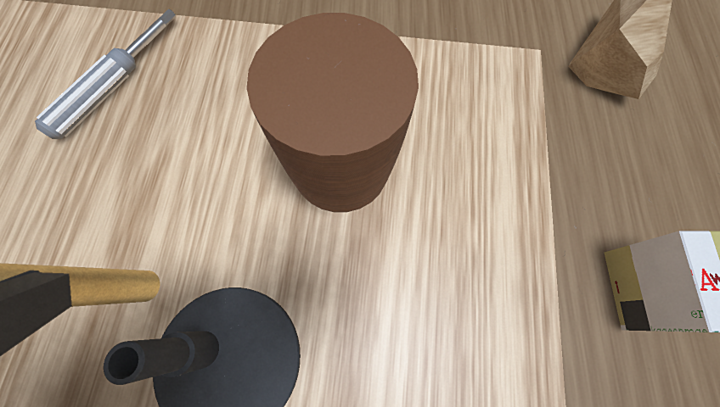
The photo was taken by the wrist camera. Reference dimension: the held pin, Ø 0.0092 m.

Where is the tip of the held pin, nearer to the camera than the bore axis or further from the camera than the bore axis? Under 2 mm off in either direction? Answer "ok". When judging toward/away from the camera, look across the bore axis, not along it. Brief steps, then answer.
Tip at (149, 286), bore at (123, 362)
Gap along the axis ≈ 13.6 mm
Pushed straight in, it lands at (171, 290)
Its miss has a component of 35.1 px nearer to the camera
Scale that way ≈ 3.08 px/mm
Offset = 35.1 / 3.08 = 11.4 mm
Answer: Nearer

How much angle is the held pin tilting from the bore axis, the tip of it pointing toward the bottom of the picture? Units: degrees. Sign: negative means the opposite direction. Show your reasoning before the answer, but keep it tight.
Tip at (149, 286)
20 mm back along its center line: (90, 286)
If it were straight, that would be at (105, 277)
The difference has a component of 8.6 px toward the bottom of the picture
At about 4.2 px/mm, that's 8.6 / 4.2 = 2.0 mm
Its rear end leans asin(2.0 / 20) = 6° that way, so its tip points toward the top of the picture
Answer: -6

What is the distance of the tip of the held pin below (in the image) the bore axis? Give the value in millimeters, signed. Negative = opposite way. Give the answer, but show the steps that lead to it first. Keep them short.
Tip at (149, 286), bore at (123, 362)
Gap along the axis ≈ 13.6 mm
Pushed straight in, it lands at (171, 290)
Its miss has a component of 73.5 px toward the top of the picture
Scale that way ≈ 3.27 px/mm
Offset = 73.5 / 3.27 = 22.5 mm
Answer: -22.5

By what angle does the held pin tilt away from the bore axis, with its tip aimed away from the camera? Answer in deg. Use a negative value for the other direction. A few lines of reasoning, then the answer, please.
Tip at (149, 286)
20 mm back along its center line: (90, 286)
If it were straight, that would be at (105, 277)
The difference has a component of 13.2 px further from the camera
At about 4.08 px/mm, that's 13.2 / 4.08 = 3.2 mm
Its rear end leans asin(3.2 / 20) = 9° that way, so its tip points nearer to the camera
Answer: -9

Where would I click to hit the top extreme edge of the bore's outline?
(126, 346)

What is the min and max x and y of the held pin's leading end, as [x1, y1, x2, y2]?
[139, 275, 158, 297]

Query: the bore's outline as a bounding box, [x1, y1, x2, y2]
[108, 346, 138, 379]

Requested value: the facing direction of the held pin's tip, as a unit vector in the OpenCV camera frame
[0.15, 0.22, 0.96]

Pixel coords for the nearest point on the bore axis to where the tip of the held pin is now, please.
(93, 367)
